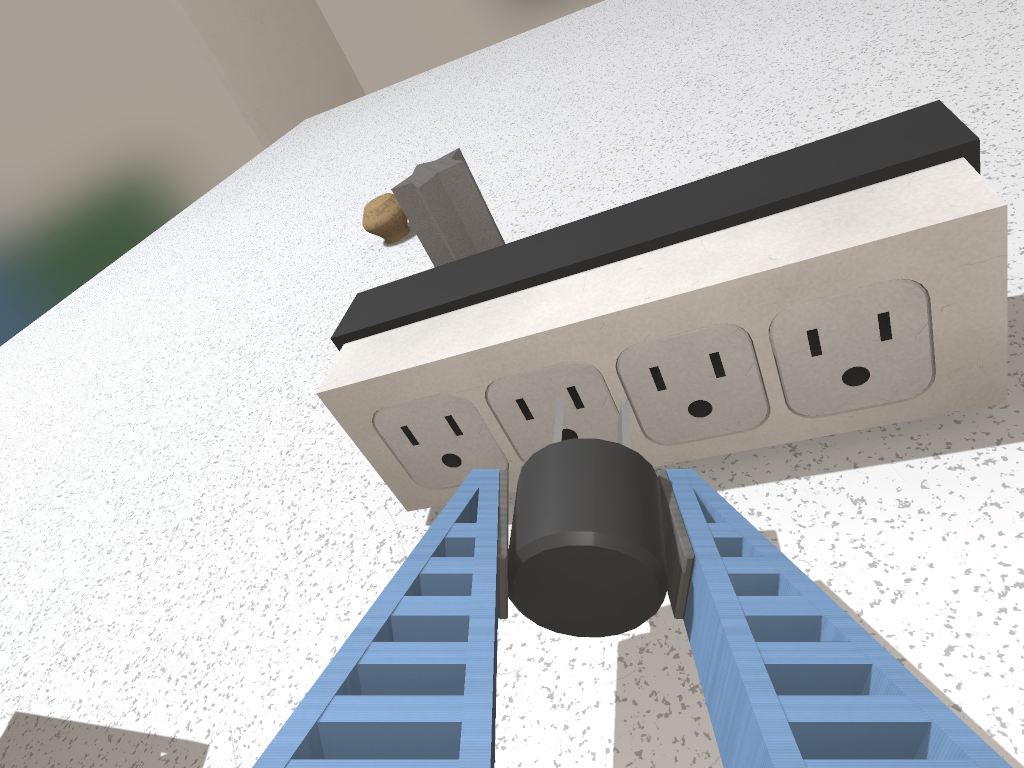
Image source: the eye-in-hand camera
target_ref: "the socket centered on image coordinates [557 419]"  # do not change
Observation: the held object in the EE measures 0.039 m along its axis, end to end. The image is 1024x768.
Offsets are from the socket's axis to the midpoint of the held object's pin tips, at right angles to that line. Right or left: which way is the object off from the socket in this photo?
It's off to the right.
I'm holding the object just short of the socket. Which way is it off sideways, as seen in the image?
Right.
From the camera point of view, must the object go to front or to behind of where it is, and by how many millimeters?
To behind, 12 mm
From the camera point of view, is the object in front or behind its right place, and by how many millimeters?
In front, 12 mm
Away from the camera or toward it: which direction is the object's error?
Toward the camera.
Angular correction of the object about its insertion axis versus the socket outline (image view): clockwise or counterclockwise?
counterclockwise
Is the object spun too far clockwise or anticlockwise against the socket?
clockwise
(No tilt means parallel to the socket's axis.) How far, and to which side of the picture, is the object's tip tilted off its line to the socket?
2.4° to the left
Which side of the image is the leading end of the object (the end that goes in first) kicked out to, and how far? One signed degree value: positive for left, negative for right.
2.4°
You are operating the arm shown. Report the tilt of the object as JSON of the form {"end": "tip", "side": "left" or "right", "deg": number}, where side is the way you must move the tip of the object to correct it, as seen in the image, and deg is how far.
{"end": "tip", "side": "right", "deg": 2.4}
